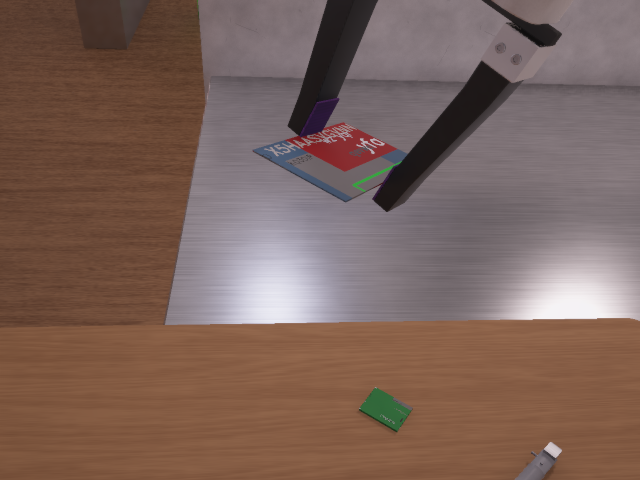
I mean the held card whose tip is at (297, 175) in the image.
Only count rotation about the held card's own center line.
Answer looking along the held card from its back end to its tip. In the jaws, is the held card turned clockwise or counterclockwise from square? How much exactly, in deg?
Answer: clockwise, 13 degrees
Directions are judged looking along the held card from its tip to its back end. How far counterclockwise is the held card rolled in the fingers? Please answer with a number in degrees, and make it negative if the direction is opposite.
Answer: +13
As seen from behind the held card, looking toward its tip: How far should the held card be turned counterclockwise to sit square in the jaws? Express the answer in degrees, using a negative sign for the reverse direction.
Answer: +13
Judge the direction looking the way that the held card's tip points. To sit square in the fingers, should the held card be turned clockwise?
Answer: no
